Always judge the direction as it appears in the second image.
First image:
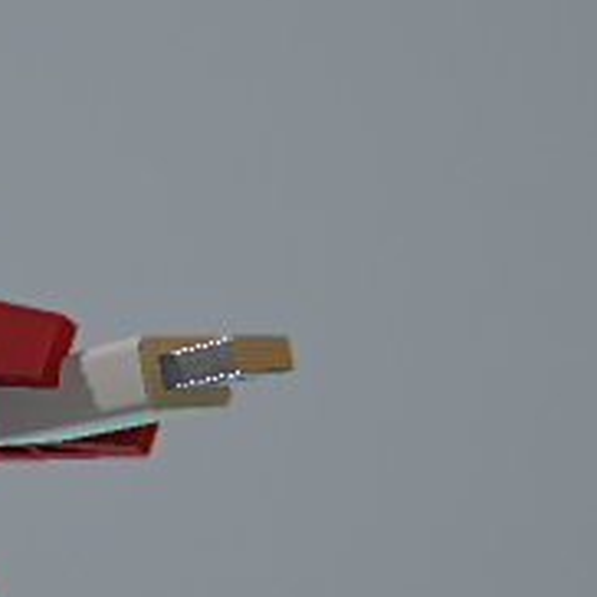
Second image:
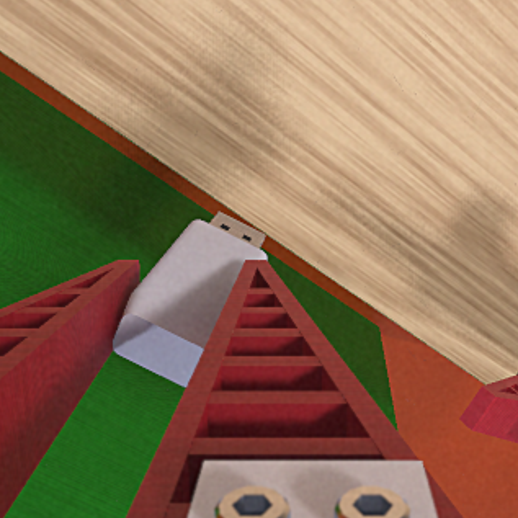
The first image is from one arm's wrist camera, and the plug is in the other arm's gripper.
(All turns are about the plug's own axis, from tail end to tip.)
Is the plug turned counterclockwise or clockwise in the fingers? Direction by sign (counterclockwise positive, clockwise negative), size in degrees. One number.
-25
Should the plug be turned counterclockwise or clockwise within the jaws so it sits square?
counterclockwise
